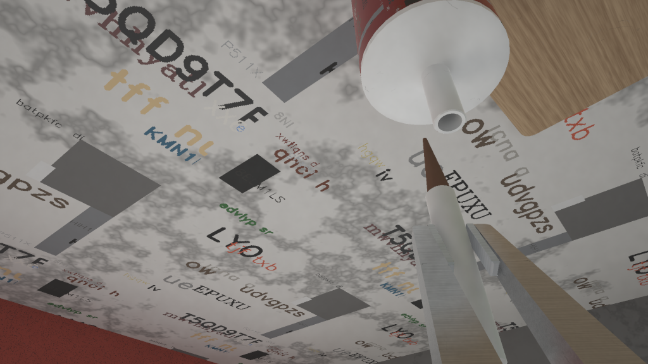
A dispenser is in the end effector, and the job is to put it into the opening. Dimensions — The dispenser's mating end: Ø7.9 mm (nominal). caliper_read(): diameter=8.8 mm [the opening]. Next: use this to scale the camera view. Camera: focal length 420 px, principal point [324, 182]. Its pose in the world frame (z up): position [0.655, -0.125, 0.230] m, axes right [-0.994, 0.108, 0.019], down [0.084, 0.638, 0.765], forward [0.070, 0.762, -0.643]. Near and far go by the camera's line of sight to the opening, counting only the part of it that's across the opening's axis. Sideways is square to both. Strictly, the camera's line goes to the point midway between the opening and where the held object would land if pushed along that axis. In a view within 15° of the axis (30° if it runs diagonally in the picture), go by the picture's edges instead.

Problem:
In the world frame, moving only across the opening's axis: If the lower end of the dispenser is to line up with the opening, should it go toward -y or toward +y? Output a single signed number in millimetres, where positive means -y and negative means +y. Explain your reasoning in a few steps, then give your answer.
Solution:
Move to the right ≈ 10.3 mm, along [-0.96, -0.28, 0.00]
Move further from the camera ≈ -4.1 mm, along [-0.28, 0.96, 0.00]
y: 10.3 × -0.28 + -4.1 × 0.96 = -6.8 mm
Answer: 6.8
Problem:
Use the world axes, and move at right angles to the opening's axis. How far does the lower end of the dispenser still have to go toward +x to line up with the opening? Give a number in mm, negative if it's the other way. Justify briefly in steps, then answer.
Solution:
Move to the right ≈ 10.3 mm, along [-0.96, -0.28, 0.00]
Move further from the camera ≈ -4.1 mm, along [-0.28, 0.96, 0.00]
x: 10.3 × -0.96 + -4.1 × -0.28 = -8.7 mm
Answer: -8.7
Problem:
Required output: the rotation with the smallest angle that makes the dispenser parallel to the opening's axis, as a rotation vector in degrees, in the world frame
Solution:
[-3, 0, 0]
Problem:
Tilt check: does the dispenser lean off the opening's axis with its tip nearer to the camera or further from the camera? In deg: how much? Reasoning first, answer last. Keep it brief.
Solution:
If it were straight, the dispenser would be seen about 46° from end-on
It's seen about 43° from end-on
Its rear end leans 46 - 43 = 3° nearer to the camera, so its tip points further from the camera
Answer: further, 3 degrees
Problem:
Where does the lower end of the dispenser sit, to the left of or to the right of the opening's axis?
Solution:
left
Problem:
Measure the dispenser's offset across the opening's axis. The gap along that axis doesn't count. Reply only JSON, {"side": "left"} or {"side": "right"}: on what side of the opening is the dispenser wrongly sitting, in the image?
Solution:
{"side": "left"}
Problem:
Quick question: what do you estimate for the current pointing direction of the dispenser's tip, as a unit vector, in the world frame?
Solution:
[0.00, 0.05, -1.00]
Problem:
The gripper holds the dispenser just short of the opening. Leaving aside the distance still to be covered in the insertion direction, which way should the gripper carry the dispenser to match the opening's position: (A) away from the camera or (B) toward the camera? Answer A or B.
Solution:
B
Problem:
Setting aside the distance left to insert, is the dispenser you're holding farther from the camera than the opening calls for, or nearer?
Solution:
Farther
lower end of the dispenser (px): [424, 139]
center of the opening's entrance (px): [449, 122]
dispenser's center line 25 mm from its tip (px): [437, 187]
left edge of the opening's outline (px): [438, 126]
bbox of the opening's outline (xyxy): [437, 113, 462, 131]
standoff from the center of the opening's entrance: 0.6 mm
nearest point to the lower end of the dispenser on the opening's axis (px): [450, 123]
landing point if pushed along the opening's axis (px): [424, 138]
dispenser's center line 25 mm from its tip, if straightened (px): [437, 190]
